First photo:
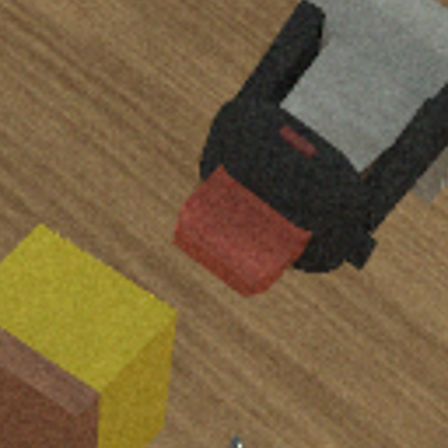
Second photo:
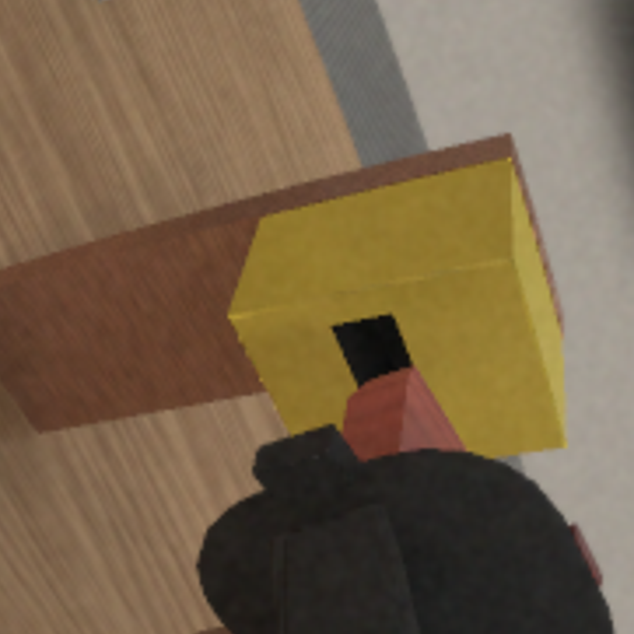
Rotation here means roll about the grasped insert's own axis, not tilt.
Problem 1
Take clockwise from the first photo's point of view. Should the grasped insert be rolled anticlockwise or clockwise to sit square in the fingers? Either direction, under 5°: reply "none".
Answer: Anticlockwise
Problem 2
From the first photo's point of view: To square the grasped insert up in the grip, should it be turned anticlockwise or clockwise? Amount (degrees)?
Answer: Anticlockwise, 9°
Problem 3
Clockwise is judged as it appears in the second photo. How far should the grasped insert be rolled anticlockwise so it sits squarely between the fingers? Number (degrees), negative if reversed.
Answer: -9
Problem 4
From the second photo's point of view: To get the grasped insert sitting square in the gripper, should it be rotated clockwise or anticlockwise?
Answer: Clockwise
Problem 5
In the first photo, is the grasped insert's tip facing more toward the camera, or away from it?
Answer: Toward
